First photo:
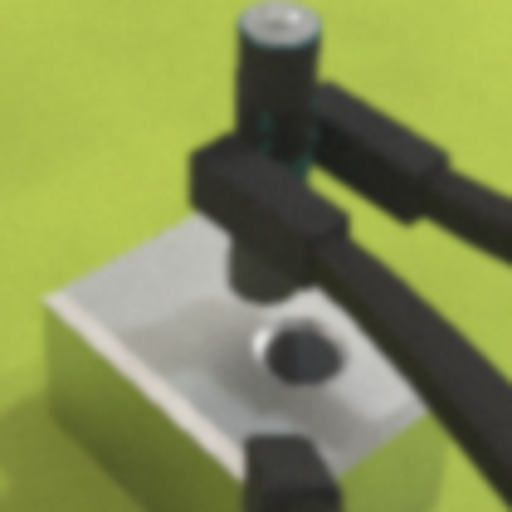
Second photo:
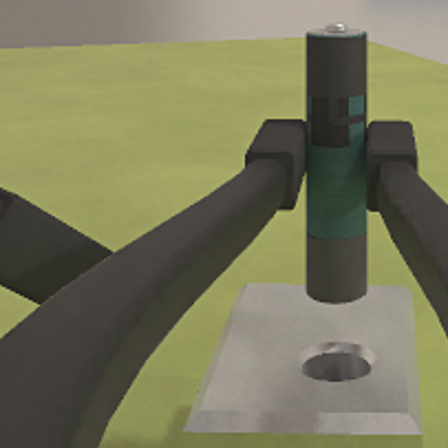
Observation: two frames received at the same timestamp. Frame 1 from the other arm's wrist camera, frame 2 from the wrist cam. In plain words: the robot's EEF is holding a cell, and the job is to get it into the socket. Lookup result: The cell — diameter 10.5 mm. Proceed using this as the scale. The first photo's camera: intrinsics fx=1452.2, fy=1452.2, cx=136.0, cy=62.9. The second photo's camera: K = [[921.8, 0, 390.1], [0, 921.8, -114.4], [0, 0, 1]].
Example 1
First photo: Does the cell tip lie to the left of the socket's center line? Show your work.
Leading end at (264, 281), socket at (302, 350)
Gap along the axis ≈ 7.7 mm
Pushed straight in, it lands at (261, 321)
Its miss has a component of 43.0 px to the left
Scale that way ≈ 7.11 px/mm
Offset = 43.0 / 7.11 = 6.0 mm
=> Yes

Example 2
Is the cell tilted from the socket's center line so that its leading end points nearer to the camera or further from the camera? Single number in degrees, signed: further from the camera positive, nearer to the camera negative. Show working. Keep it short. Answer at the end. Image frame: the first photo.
If it were straight, the cell would be seen about 47° from end-on
It's seen about 46° from end-on
Its top leans 47 - 46 = 1° nearer to the camera, so its leading end points further from the camera
=> 1

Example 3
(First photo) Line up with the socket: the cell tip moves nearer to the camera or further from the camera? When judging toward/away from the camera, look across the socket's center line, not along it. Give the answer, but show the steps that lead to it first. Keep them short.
The first photo: leading end at (264, 281), socket at (302, 350)
The second photo: leading end at (336, 292), socket at (336, 360)
Let g be the gap along the axis, d the offset away from the first photo's camera, and s the offset to the right in the first photo
s ≈ -6.0 mm
In the first photo it looks 8.9 mm out along the axis: 0.7 g + 0.71 d + 0.01 s = 8.9
In the second photo it looks -0.1 mm across the axis (right is positive): 0.77 d + 0.64 s = -0.1
Solving: g = 7.9 mm, d = 4.9 mm
=> Nearer

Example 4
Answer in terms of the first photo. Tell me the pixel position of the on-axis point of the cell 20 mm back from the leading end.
(270, 171)

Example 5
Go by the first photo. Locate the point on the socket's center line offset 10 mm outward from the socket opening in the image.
(306, 298)

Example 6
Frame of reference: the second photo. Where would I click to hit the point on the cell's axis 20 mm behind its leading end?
(336, 173)

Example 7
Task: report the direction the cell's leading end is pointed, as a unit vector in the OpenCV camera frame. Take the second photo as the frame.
[0.00, 1.00, -0.03]

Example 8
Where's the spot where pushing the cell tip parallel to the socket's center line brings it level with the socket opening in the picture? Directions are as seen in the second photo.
(336, 338)
